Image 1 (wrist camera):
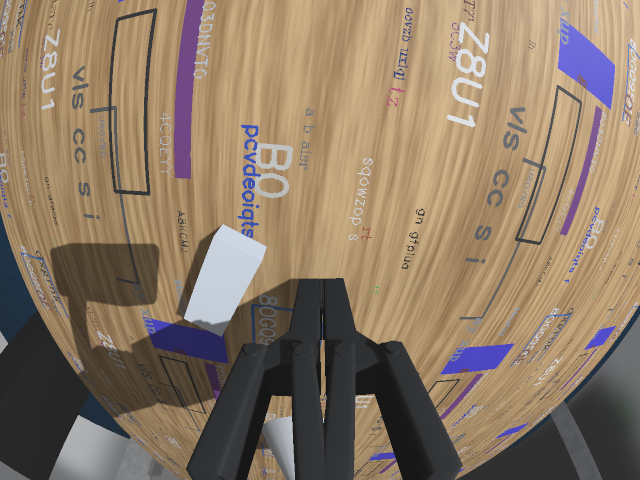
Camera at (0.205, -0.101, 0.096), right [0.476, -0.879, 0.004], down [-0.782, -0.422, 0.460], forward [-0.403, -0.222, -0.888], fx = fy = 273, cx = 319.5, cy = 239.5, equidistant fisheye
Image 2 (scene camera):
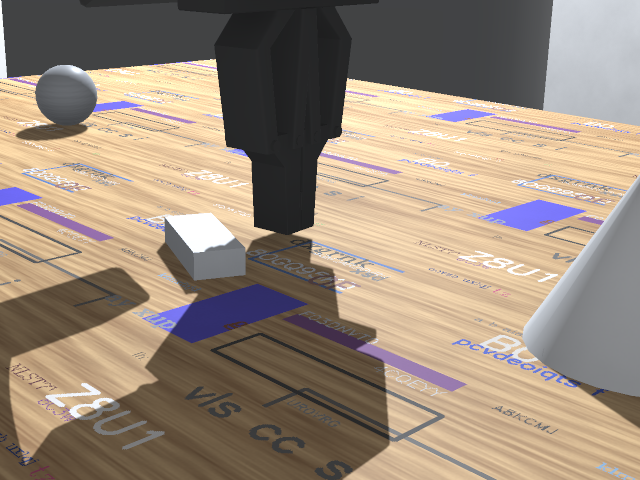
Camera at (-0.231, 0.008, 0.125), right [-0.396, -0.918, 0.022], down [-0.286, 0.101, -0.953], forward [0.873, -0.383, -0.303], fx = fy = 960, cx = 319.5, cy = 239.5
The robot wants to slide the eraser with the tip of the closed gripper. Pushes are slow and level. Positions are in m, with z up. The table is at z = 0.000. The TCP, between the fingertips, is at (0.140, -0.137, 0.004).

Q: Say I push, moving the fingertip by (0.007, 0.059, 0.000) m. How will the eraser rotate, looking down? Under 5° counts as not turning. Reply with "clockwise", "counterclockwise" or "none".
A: counterclockwise
